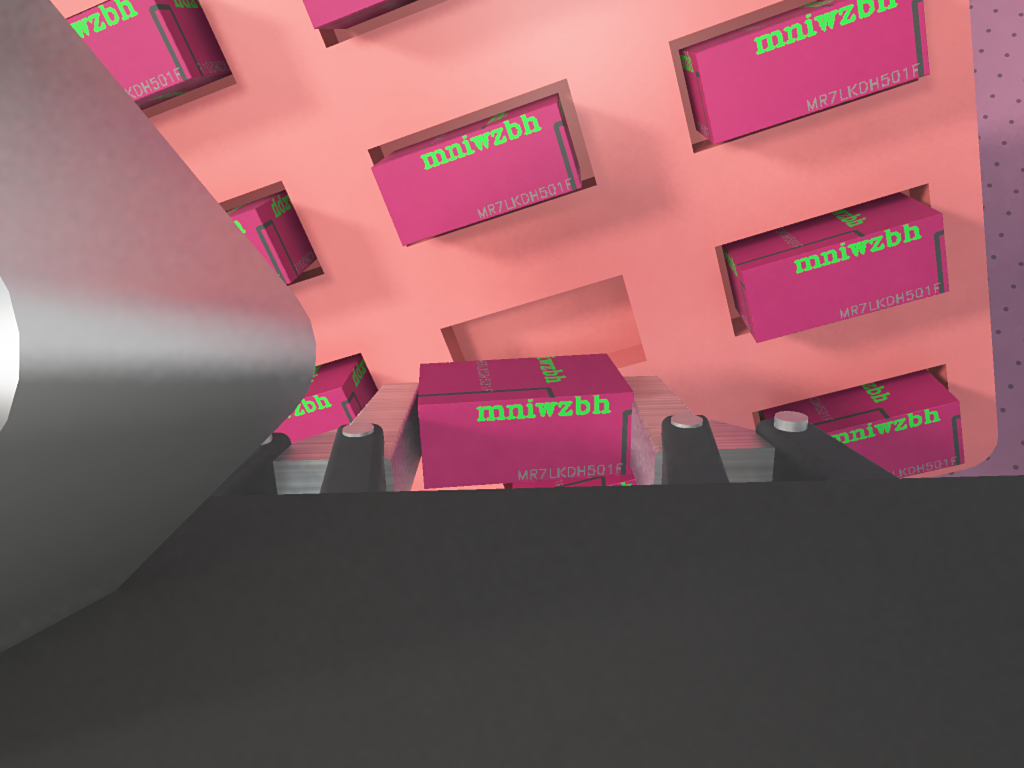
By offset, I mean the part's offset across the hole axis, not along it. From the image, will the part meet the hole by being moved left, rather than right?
No
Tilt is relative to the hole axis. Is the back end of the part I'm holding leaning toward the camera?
Yes.
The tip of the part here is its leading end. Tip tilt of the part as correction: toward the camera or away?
As correction, the tip should be tilted 6° toward the camera.
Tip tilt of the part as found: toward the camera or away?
As found, the tip is tilted 6° away from the camera.
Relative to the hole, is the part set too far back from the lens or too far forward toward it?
Too far back from the lens, 2 mm.
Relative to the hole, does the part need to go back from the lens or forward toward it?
Forward toward the lens, 2 mm.
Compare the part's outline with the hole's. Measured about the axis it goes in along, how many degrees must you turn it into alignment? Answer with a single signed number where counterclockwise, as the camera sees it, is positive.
+17 degrees
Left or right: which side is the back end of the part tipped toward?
Right
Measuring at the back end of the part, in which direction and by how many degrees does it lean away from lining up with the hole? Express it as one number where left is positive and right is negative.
-9°
